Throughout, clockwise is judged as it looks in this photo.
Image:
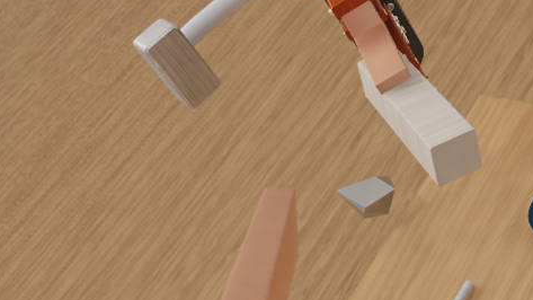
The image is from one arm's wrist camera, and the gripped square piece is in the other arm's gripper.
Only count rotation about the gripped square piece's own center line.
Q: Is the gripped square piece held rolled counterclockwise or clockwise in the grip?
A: clockwise
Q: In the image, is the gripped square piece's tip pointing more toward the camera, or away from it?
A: toward
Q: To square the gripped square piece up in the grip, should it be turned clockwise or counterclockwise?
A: counterclockwise
